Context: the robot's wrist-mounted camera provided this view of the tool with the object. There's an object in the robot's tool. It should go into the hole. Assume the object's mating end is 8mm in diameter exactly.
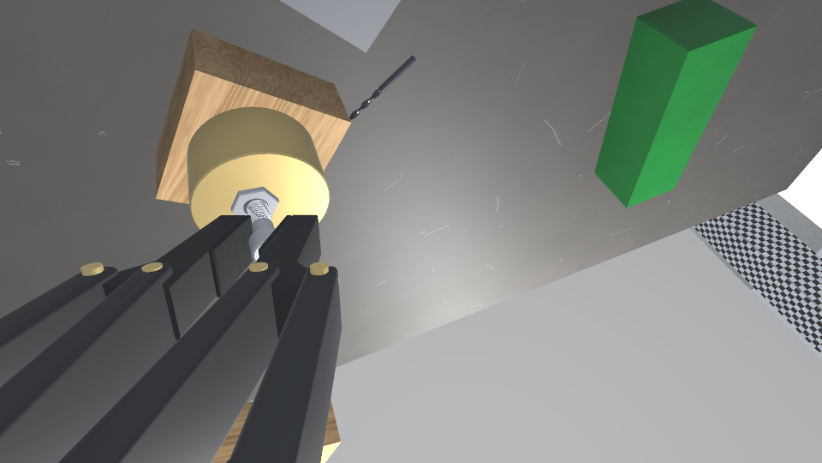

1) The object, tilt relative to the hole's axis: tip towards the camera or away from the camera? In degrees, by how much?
7 degrees away

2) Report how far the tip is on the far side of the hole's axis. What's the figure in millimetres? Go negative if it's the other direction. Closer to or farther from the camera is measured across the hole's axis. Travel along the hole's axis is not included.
-0.8

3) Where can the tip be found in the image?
(257, 206)

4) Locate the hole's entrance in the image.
(255, 207)

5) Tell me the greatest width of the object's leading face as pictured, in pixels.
21

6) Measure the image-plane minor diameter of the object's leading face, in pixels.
16

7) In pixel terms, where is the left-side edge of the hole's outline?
(243, 209)

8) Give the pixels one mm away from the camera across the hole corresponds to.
1.8

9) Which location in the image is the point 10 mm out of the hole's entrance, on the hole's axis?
(259, 225)

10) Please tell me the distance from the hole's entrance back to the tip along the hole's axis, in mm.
0.7

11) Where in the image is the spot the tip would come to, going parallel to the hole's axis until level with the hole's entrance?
(256, 205)
